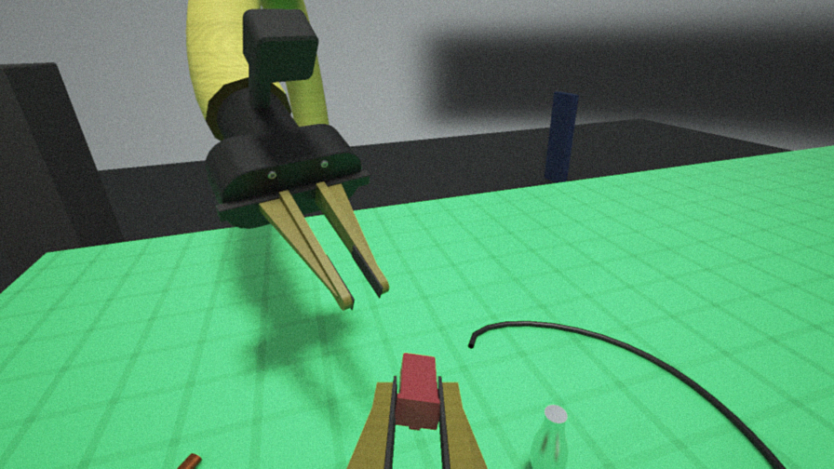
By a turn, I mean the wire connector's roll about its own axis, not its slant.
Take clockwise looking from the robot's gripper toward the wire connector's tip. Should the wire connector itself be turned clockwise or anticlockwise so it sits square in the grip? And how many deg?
9° anticlockwise
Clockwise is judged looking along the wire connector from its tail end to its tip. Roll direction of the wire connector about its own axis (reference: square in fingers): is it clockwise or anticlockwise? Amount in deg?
9° clockwise
